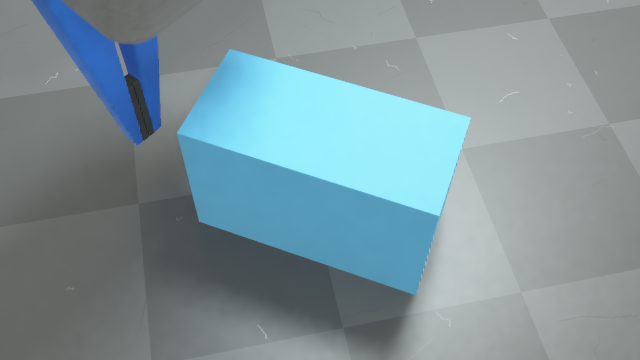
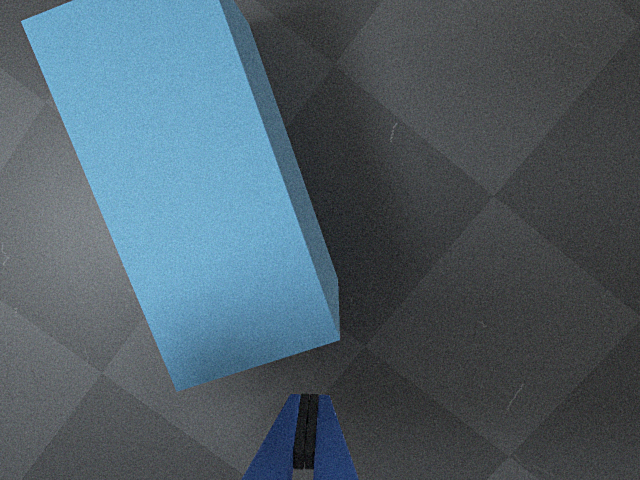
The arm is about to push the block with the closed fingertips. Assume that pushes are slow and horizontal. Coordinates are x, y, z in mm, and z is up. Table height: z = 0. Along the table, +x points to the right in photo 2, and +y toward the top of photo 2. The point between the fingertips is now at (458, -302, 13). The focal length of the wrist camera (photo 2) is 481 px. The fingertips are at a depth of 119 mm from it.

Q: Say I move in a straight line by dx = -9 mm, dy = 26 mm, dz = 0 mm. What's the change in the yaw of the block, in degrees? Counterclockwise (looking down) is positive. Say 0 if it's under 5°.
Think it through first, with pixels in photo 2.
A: The push goes from (309, 401) to (270, 298).
In photo 2, it goes mostly up.
The center of mass is at (217, 181). Projected to the push's height, it's at (226, 179).
The push's line passes through the center of mass.
Pushing up, through the center of mass, slides it with almost no turn.
Answer: 0
